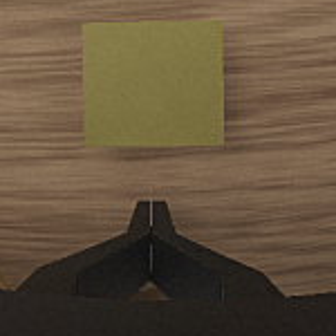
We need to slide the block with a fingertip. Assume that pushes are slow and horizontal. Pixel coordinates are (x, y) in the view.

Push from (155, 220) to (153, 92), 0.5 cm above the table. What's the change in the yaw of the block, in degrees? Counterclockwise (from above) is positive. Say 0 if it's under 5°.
0
